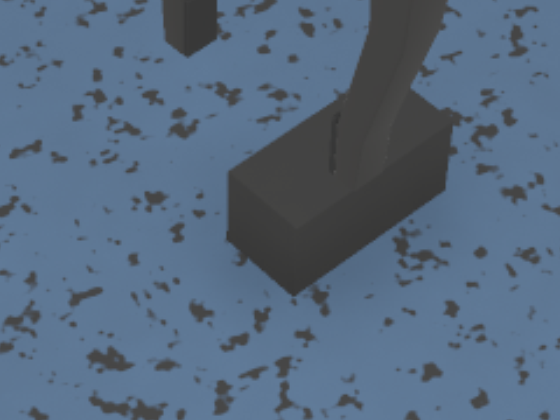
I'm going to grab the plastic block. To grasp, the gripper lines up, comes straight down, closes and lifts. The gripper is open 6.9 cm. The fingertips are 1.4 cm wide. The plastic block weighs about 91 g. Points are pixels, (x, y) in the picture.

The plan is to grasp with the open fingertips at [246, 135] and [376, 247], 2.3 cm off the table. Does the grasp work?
Yes
